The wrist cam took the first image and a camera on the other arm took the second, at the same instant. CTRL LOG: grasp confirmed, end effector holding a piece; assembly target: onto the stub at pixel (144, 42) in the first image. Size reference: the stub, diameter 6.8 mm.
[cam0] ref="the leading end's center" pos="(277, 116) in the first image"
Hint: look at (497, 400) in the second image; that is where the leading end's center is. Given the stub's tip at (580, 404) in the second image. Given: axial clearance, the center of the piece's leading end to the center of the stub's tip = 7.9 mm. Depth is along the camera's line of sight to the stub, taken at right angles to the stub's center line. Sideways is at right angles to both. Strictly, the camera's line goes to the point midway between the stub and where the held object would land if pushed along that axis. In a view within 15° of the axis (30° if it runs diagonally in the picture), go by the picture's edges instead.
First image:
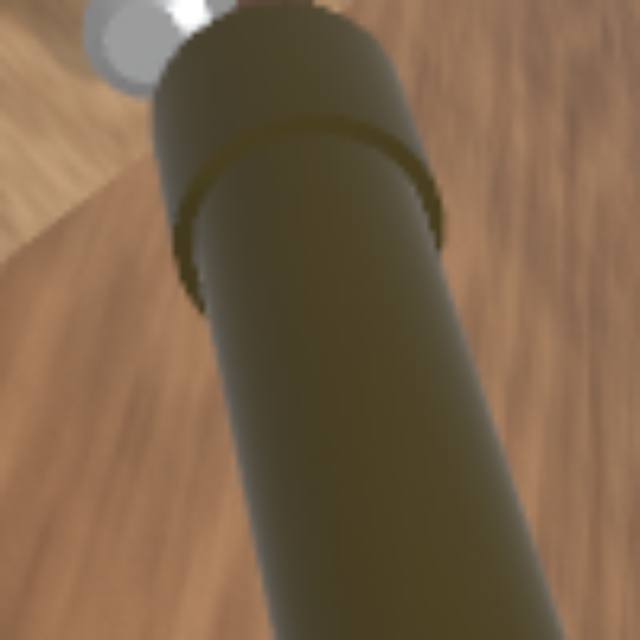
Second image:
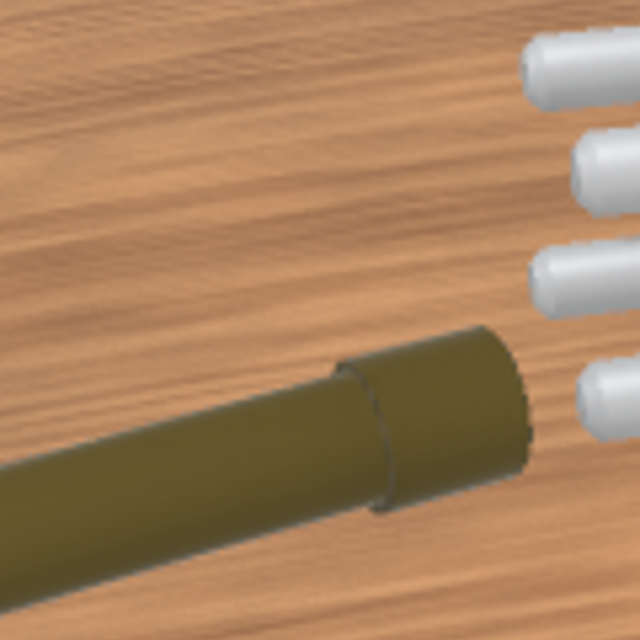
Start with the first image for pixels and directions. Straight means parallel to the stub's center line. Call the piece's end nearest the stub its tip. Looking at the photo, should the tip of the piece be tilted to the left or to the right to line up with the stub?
To the right.
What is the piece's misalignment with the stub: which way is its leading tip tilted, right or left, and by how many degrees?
Left, 16 degrees
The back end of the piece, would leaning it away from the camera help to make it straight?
No
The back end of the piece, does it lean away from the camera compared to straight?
Yes
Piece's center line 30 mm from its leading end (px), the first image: (369, 459)
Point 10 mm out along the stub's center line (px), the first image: (116, 96)
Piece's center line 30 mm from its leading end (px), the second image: (139, 500)
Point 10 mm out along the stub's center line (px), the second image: (463, 420)
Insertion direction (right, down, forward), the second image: [0.97, -0.16, 0.21]
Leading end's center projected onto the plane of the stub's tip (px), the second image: (594, 387)
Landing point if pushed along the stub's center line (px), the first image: (292, 73)
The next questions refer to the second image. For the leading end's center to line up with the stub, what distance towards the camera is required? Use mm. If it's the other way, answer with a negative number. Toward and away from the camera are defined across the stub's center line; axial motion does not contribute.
-8
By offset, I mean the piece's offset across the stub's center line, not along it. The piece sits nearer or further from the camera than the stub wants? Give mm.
Nearer, 8 mm.
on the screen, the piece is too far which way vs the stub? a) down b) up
b
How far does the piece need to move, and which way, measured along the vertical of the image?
1 mm toward the bottom
